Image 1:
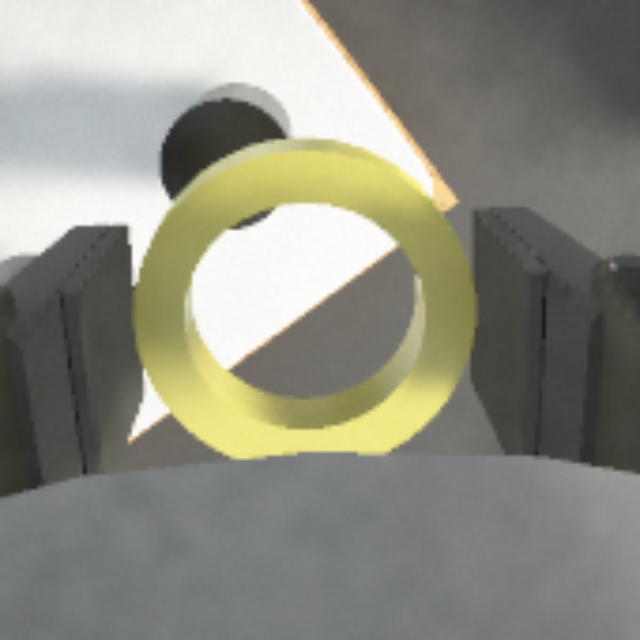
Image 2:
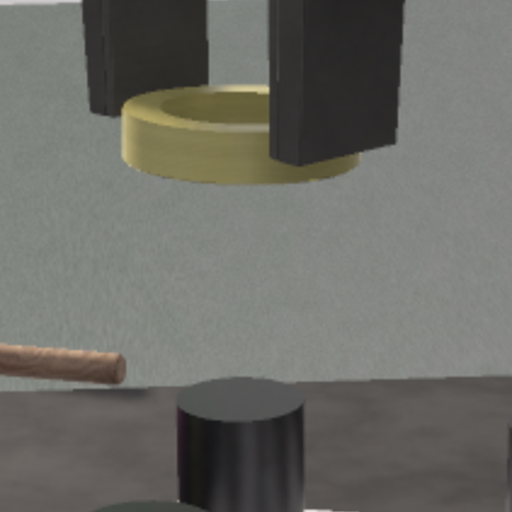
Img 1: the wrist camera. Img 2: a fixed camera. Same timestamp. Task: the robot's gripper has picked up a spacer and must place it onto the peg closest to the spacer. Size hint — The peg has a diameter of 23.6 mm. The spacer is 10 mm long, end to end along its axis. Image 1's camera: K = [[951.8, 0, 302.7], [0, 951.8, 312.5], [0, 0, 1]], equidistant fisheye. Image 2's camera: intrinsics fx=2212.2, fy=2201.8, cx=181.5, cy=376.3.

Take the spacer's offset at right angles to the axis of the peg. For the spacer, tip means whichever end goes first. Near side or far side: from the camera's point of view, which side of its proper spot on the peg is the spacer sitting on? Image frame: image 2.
Far side

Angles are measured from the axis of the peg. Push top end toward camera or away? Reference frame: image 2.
toward

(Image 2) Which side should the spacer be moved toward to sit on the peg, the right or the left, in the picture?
left

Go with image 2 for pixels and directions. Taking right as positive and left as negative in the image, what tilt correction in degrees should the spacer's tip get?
2°
